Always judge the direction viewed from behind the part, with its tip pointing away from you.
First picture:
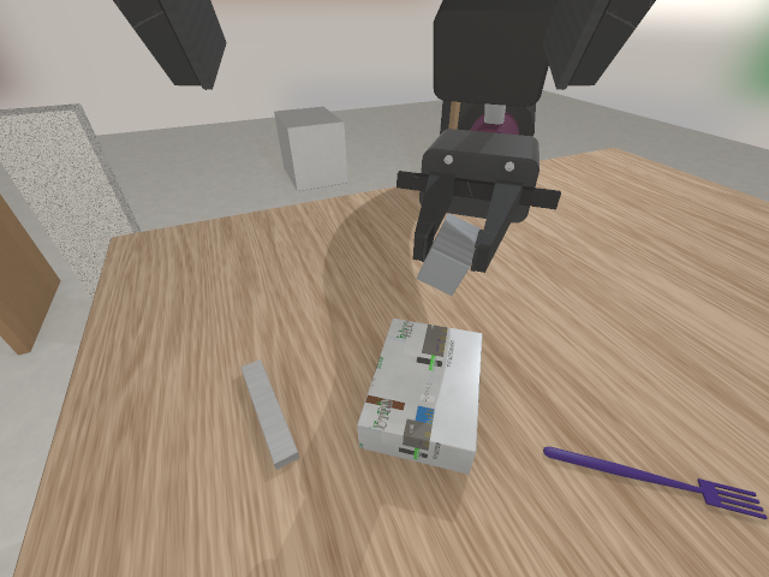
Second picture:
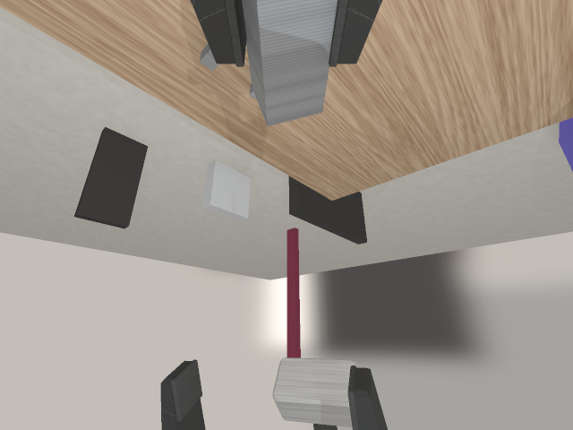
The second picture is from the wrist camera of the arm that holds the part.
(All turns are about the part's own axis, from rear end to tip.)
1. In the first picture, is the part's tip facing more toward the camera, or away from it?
toward
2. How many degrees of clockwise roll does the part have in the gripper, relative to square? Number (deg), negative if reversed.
-18
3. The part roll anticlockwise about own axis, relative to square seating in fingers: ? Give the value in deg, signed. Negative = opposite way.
18
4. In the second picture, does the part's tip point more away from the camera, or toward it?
away
